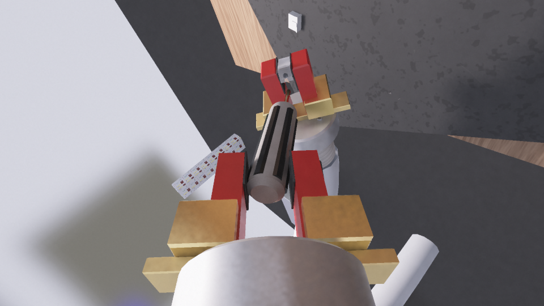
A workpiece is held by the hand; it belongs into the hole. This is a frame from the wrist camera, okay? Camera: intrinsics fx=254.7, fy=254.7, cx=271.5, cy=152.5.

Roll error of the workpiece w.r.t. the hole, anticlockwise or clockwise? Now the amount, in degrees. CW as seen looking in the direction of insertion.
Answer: Unclear from this view: somewhere between 33° clockwise and 19° anticlockwise. I'd look again from closer, or from another side.
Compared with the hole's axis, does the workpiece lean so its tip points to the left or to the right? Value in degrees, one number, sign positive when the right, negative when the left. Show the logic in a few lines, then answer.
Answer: Tip at (288, 91)
50 mm back along its center line: (280, 125)
If it were straight, that would be at (288, 126)
The difference has a component of 7.4 px to the left
At about 1.48 px/mm, that's 7.4 / 1.48 = 5.0 mm
Its tail end leans asin(5.0 / 50) = 6° that way, so its tip points to the right
Answer: 6
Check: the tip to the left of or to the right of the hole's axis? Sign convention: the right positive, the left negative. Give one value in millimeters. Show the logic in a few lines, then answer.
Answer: Tip at (288, 91), hole at (285, 75)
Gap along the axis ≈ 0.3 mm
Pushed straight in, it lands at (288, 90)
Its miss has a component of 3.6 px to the right
Scale that way ≈ 1.24 px/mm
Offset = 3.6 / 1.24 = 2.9 mm
Answer: 2.9
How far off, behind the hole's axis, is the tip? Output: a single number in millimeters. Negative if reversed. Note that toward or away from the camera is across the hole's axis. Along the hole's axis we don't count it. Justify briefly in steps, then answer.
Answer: Tip at (288, 91), hole at (285, 75)
Gap along the axis ≈ 0.3 mm
Pushed straight in, it lands at (288, 90)
Its miss has a component of 15.3 px away from the viewer
Scale that way ≈ 1.15 px/mm
Offset = 15.3 / 1.15 = 13.3 mm
Answer: 13.3
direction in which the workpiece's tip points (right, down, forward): [0.16, -0.64, 0.75]
